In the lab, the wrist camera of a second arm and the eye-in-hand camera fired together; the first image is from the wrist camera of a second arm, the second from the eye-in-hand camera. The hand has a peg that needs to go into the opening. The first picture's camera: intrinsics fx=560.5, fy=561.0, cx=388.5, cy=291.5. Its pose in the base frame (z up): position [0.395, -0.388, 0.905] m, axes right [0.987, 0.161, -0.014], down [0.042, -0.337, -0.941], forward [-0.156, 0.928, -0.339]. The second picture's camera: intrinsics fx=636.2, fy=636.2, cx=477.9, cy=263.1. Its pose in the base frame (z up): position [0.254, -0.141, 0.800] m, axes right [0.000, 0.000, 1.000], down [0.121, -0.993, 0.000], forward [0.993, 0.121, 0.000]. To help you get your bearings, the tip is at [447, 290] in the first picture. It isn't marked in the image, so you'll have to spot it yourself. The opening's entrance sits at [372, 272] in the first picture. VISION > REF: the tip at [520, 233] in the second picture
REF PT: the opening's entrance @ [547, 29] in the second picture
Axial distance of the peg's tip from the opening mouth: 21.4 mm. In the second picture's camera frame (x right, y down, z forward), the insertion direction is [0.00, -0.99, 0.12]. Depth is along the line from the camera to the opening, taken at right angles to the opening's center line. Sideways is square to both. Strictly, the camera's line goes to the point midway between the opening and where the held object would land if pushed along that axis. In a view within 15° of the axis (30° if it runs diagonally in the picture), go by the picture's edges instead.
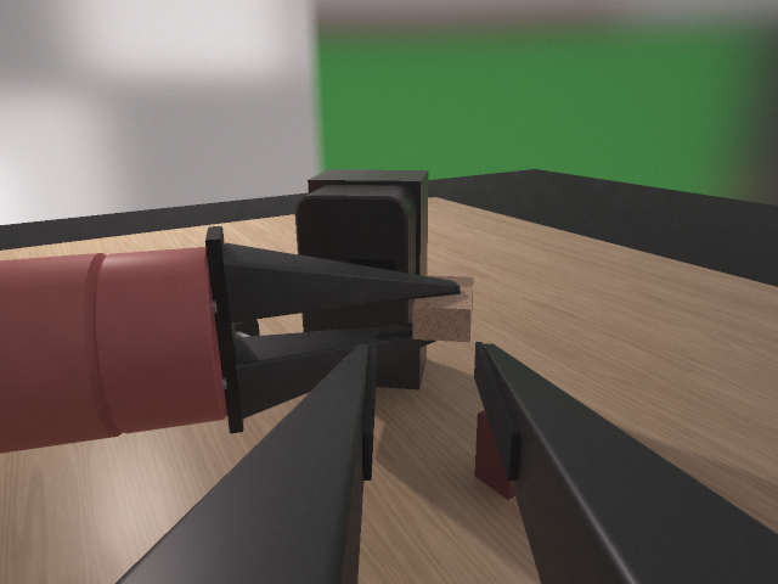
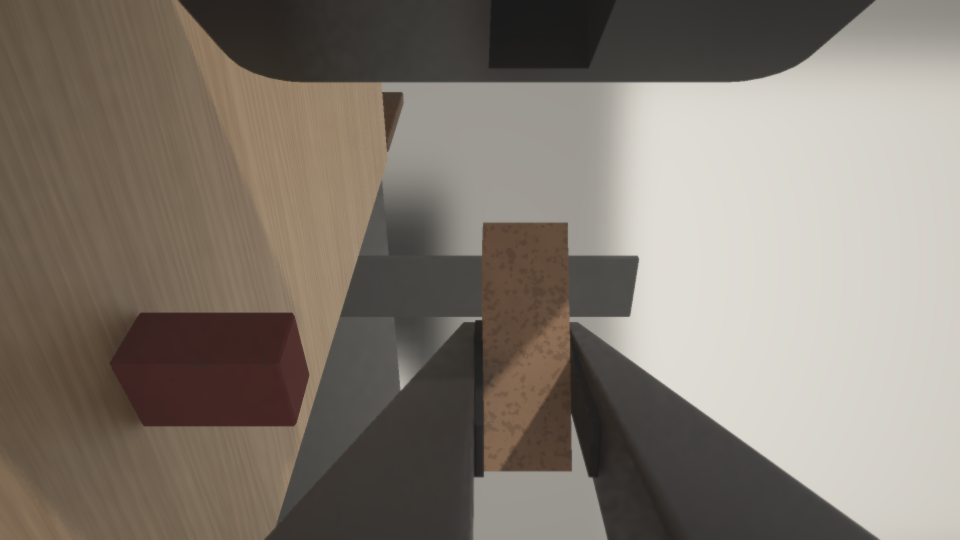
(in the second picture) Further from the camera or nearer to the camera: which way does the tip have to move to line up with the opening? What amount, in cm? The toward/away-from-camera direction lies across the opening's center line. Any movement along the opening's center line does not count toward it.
nearer, 4.3 cm
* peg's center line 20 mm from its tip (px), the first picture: [445, 304]
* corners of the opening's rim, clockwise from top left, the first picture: [349, 258], [395, 259], [395, 287], [350, 285]
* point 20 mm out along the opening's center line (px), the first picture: [365, 284]
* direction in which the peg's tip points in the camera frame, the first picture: [0.16, -0.34, 0.93]
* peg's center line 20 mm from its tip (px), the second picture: [521, 333]
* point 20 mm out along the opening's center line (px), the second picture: [549, 169]
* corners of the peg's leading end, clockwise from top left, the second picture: [482, 222], [567, 222], [551, 243], [482, 243]
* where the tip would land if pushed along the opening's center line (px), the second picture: [519, 131]
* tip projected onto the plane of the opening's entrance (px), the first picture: [450, 277]
